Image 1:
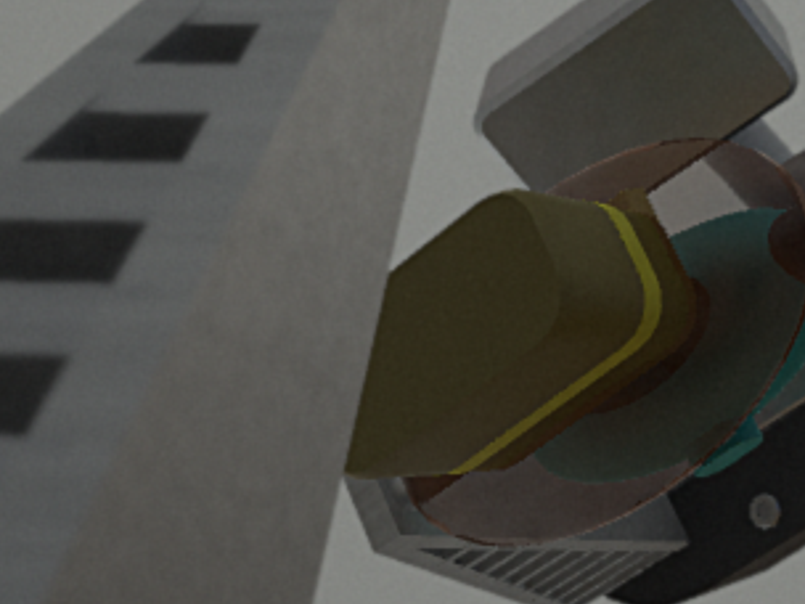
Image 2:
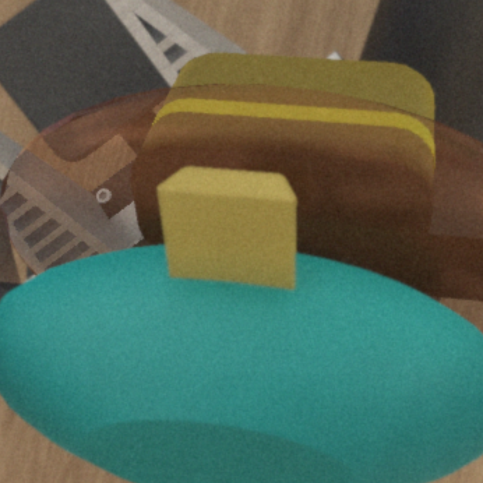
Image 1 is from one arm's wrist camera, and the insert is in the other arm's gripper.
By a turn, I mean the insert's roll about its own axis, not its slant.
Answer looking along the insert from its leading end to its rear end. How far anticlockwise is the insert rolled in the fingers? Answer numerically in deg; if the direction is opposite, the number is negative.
0
